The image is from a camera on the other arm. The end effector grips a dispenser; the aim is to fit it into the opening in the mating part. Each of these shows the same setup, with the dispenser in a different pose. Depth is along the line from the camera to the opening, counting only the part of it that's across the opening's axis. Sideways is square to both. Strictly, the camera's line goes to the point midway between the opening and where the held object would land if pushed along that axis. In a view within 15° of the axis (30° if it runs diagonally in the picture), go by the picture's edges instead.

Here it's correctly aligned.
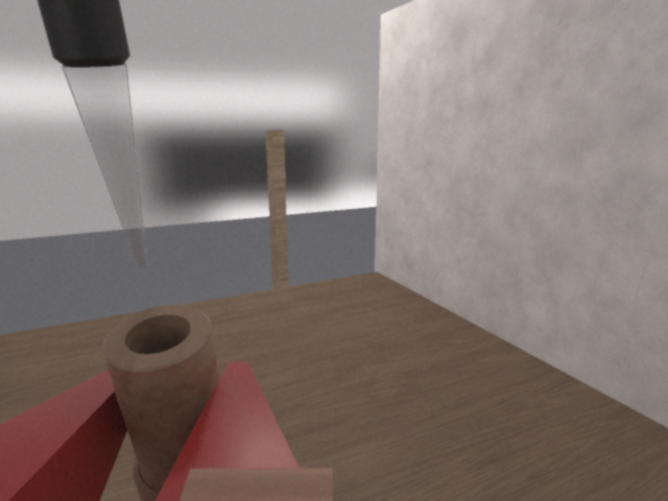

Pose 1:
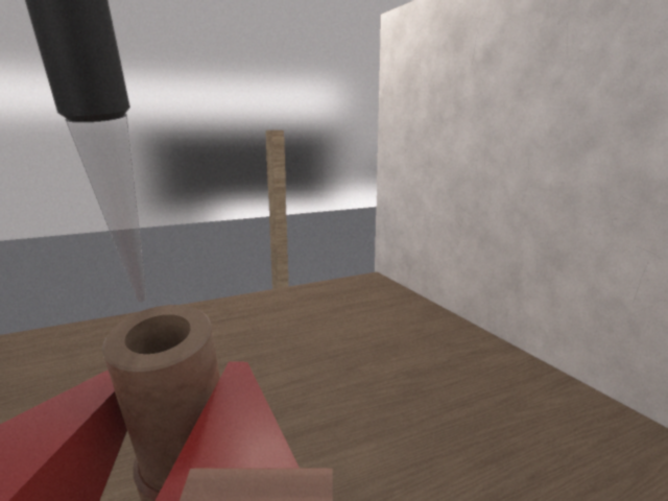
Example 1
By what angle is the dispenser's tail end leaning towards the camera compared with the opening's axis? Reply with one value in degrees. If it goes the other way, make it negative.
0
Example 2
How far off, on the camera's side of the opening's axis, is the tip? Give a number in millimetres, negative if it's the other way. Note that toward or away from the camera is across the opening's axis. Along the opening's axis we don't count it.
-0.7
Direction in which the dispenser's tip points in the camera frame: [0.00, 0.89, 0.47]

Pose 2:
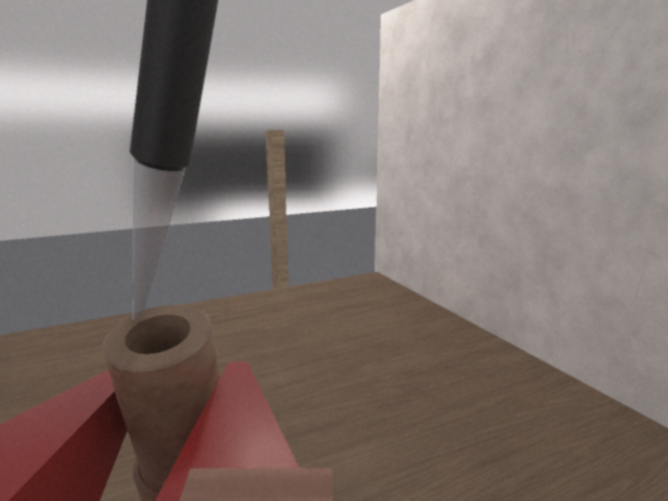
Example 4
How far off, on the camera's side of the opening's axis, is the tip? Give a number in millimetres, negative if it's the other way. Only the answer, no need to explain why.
-5.6
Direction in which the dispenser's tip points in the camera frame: [-0.29, 0.88, 0.38]

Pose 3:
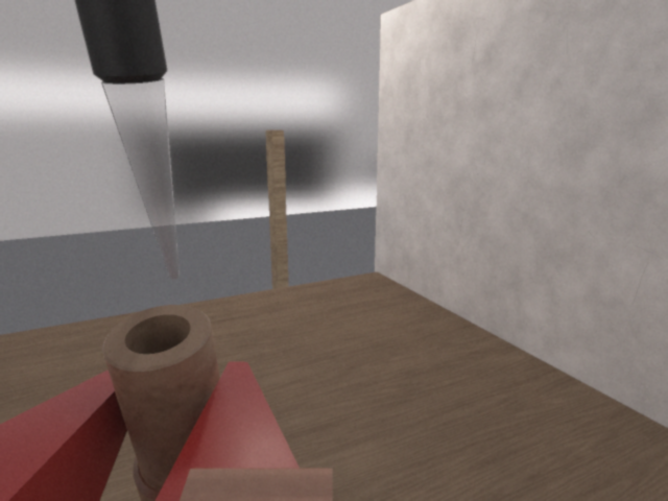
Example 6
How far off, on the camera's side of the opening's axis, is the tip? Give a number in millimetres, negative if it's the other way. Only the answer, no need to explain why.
2.5
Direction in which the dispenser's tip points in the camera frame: [0.01, 0.88, 0.47]

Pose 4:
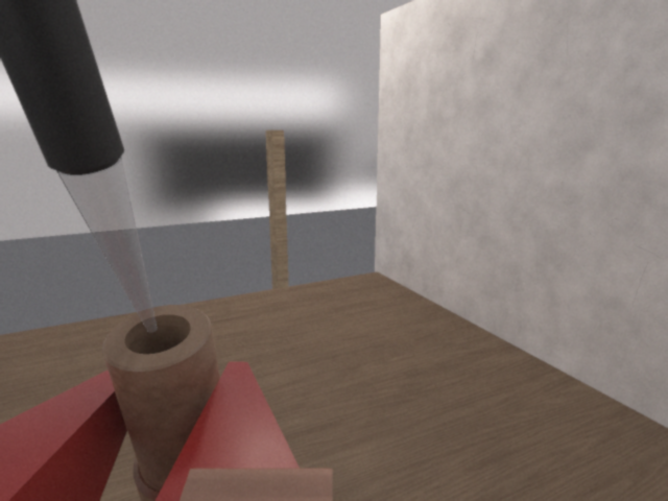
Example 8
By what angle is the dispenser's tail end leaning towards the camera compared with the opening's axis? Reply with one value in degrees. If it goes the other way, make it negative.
6
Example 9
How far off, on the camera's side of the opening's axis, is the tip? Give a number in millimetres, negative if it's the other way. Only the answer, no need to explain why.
2.6
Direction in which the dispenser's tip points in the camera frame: [0.02, 0.81, 0.58]

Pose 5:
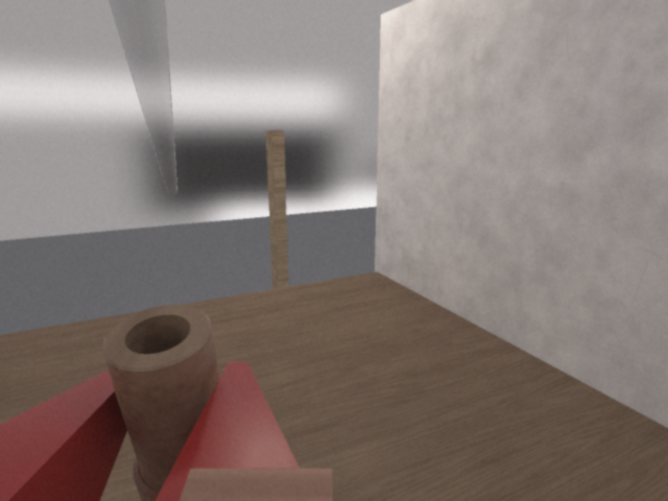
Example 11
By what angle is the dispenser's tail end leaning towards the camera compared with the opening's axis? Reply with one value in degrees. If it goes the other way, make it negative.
0
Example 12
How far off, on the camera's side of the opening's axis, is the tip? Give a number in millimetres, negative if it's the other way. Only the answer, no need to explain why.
-2.5
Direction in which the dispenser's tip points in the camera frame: [0.00, 0.89, 0.46]

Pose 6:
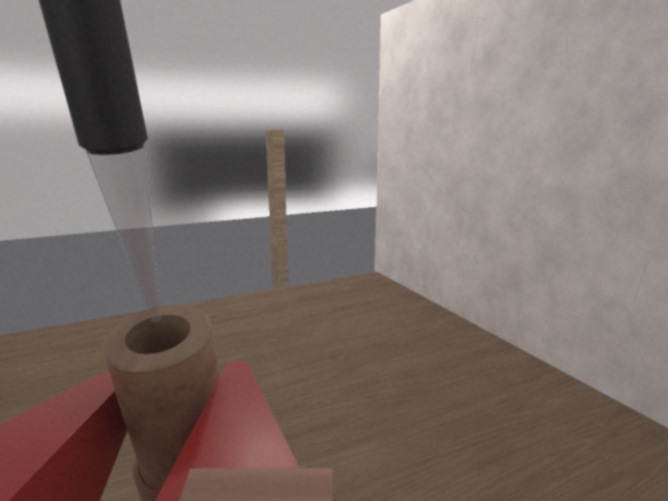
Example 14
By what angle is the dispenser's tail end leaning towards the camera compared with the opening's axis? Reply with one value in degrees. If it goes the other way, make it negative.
0
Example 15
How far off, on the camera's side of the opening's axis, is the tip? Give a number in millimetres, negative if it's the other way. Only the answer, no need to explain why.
-0.1
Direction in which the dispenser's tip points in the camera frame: [0.00, 0.89, 0.46]
